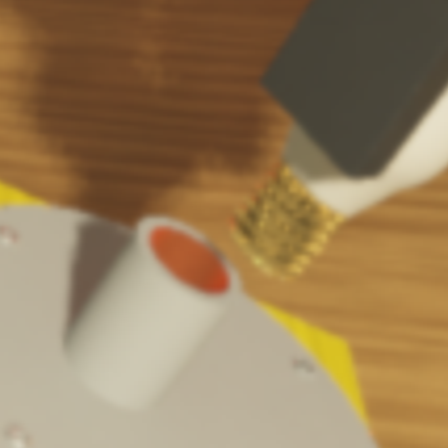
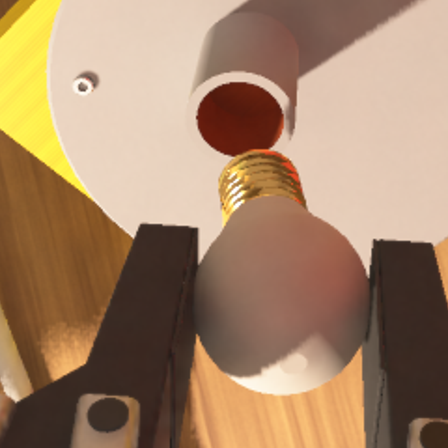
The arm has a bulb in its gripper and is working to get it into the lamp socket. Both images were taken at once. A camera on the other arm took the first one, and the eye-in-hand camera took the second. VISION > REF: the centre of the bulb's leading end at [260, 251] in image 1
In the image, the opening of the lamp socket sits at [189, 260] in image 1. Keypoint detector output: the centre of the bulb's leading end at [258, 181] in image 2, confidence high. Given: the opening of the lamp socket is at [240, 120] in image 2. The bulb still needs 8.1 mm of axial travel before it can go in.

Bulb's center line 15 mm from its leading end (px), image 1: [322, 177]
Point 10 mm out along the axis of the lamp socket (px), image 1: [224, 212]
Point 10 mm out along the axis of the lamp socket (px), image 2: [235, 151]
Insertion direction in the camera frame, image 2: [0.05, -0.44, 0.90]
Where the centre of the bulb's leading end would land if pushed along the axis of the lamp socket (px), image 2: [261, 155]
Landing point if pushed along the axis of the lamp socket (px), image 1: [232, 289]
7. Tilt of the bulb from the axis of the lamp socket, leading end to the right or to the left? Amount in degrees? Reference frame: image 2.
Left, 9.7°
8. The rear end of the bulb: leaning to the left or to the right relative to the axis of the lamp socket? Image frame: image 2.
Right
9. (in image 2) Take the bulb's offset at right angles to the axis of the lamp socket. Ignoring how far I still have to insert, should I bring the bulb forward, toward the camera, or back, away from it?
I should bring it forward.
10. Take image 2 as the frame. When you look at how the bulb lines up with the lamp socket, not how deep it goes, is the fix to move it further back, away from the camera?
No
